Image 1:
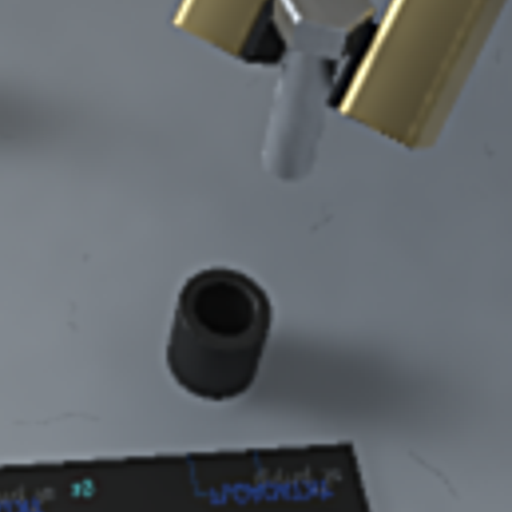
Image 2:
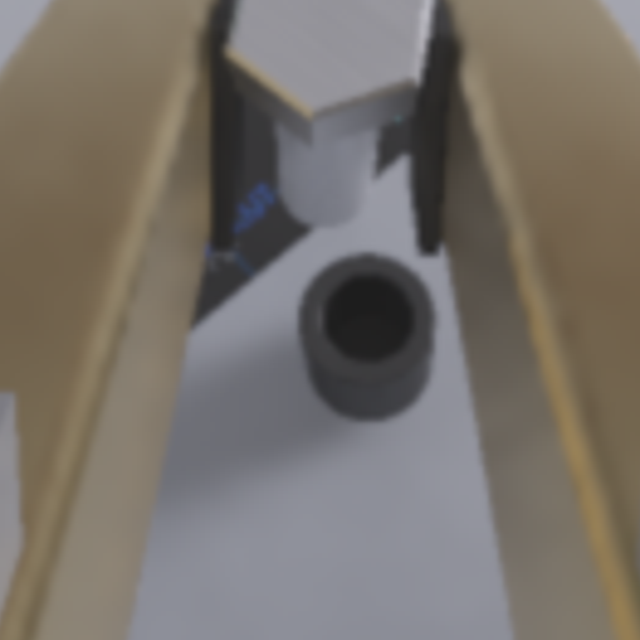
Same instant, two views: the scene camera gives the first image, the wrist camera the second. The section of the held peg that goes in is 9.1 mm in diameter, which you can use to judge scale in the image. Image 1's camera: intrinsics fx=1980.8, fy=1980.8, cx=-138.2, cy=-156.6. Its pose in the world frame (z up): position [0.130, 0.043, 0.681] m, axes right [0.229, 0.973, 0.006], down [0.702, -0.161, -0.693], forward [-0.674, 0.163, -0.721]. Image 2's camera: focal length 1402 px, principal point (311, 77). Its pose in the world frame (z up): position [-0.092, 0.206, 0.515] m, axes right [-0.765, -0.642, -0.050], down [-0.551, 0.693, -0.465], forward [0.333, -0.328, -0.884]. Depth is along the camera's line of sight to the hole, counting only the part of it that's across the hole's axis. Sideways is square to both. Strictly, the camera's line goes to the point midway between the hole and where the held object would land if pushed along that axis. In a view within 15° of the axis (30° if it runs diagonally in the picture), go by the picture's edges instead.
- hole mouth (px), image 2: (366, 316)
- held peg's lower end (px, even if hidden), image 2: (325, 187)
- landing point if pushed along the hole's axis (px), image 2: (340, 333)
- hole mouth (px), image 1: (225, 307)
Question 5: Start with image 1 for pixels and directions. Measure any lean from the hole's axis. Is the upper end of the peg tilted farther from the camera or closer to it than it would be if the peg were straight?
farther
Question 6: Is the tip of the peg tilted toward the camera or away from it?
toward
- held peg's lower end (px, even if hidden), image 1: (286, 165)
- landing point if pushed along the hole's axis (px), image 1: (246, 309)
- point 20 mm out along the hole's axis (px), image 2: (364, 265)
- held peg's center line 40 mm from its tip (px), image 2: (331, 28)
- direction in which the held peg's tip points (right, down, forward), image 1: [-0.02, 0.77, 0.64]
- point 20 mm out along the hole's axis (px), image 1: (239, 252)
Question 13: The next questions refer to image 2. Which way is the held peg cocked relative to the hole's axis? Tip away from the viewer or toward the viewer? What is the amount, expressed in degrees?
away, 6°
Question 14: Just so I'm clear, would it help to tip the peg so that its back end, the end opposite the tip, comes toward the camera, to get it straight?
No
